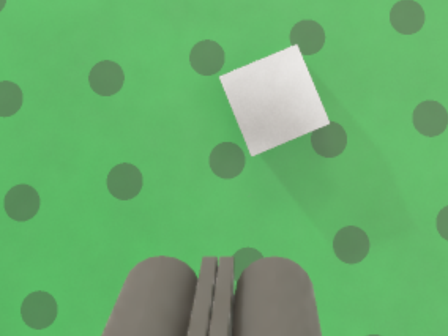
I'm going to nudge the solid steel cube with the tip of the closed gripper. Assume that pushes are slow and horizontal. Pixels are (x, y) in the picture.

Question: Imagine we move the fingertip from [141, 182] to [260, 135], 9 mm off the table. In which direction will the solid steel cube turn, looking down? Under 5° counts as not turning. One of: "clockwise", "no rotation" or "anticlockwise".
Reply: anticlockwise
